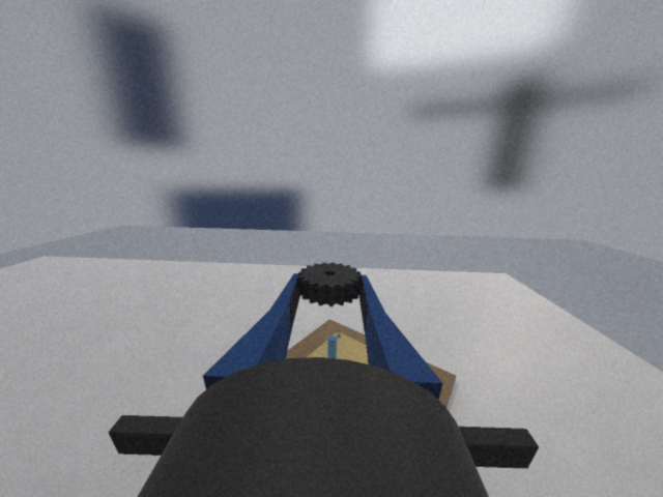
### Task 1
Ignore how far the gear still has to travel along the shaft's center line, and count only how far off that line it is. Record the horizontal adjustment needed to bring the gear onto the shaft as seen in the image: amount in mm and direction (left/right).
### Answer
2.9 mm right
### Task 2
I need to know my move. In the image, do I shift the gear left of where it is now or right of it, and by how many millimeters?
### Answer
Right of it, 2.9 mm
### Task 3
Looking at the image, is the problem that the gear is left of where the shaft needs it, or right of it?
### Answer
It's left of it.
